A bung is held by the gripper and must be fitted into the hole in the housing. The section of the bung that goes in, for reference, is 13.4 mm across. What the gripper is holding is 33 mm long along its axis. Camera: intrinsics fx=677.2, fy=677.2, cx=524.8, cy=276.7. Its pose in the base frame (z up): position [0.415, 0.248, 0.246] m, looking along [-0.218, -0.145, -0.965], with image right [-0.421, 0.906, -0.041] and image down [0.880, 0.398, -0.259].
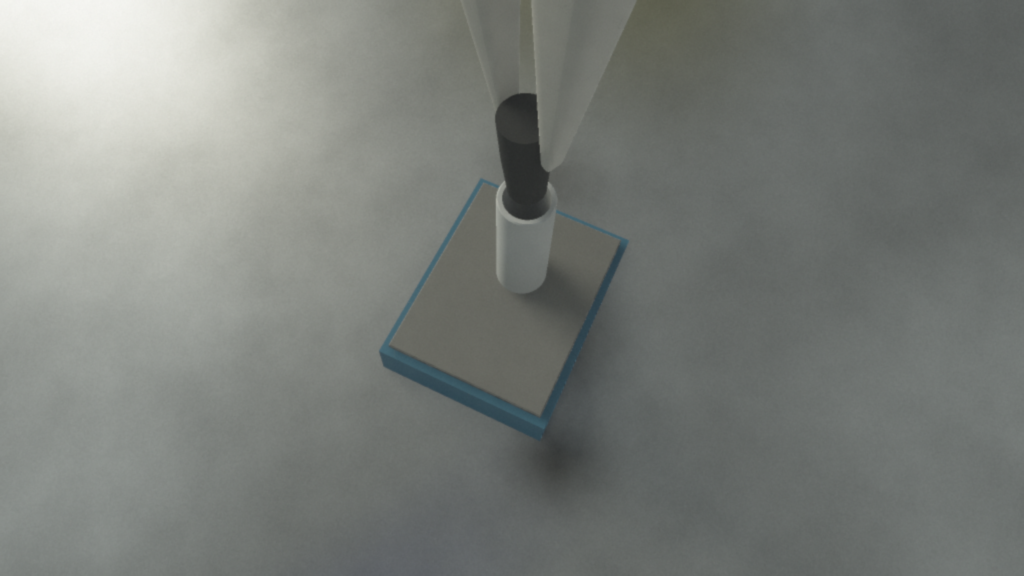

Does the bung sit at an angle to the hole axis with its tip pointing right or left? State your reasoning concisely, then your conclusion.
Tip at (526, 187)
30 mm back along its center line: (525, 124)
If it were straight, that would be at (532, 119)
The difference has a component of 6.3 px left
At about 4.22 px/mm, that's 6.3 / 4.22 = 1.5 mm
Its tail end leans asin(1.5 / 30) = 3° that way, so its tip points right
Answer: right
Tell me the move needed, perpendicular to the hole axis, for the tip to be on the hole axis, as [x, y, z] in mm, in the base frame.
[1.5, 0.8, 0.3]
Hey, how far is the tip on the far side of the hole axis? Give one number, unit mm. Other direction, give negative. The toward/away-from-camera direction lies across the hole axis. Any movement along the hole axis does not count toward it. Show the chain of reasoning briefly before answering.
Tip at (526, 187), hole at (526, 198)
Gap along the axis ≈ 3.2 mm
Pushed straight in, it lands at (526, 193)
Its miss has a component of 5.4 px away from the camera
Scale that way ≈ 3.05 px/mm
Offset = 5.4 / 3.05 = 1.8 mm
Answer: 1.8
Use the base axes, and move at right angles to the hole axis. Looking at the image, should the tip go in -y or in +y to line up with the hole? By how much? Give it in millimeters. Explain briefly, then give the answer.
Move right ≈ 0.2 mm, along [-0.36, 0.93, -0.07]
Move away from the camera ≈ -1.8 mm, along [-0.92, -0.36, -0.17]
y: 0.2 × 0.93 + -1.8 × -0.36 = 0.8 mm
Answer: +y, 0.8 mm
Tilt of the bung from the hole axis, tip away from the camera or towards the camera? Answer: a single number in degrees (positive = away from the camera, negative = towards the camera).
3
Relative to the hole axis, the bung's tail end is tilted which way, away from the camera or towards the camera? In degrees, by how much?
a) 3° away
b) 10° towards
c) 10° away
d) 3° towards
d
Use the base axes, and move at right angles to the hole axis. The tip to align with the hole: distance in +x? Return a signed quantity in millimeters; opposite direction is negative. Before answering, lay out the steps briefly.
Move right ≈ 0.2 mm, along [-0.36, 0.93, -0.07]
Move away from the camera ≈ -1.8 mm, along [-0.92, -0.36, -0.17]
x: 0.2 × -0.36 + -1.8 × -0.92 = 1.6 mm
Answer: 1.6
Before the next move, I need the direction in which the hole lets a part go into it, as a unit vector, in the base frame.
[0.18, 0.00, -0.98]
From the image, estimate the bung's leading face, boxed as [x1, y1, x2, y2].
[506, 169, 547, 205]
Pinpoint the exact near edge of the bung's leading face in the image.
(525, 205)
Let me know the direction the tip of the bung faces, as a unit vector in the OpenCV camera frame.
[0.02, 0.37, 0.93]
